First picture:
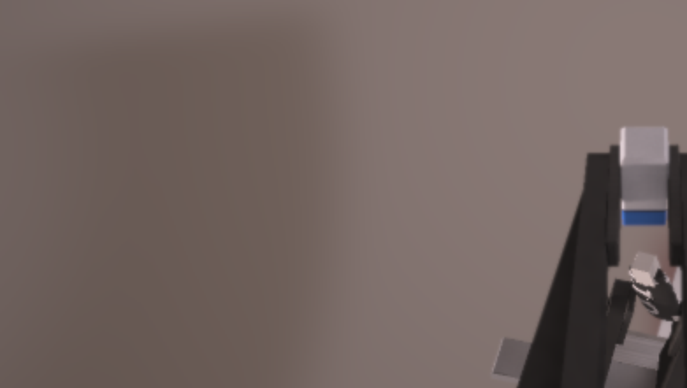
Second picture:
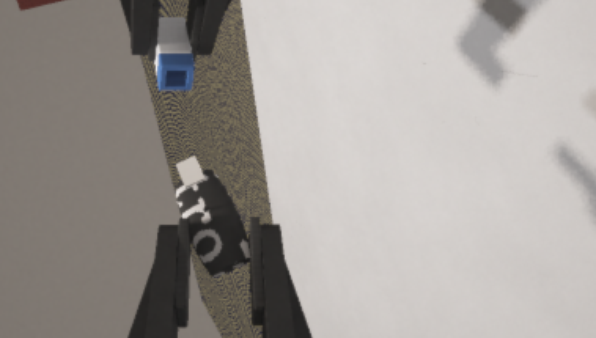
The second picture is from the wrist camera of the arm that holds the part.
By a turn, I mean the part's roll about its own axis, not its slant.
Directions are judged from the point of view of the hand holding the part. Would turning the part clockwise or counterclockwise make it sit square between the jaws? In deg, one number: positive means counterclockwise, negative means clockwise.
-12.5
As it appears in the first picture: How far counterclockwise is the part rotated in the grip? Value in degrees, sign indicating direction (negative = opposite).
-12.5
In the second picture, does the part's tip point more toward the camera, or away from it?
away
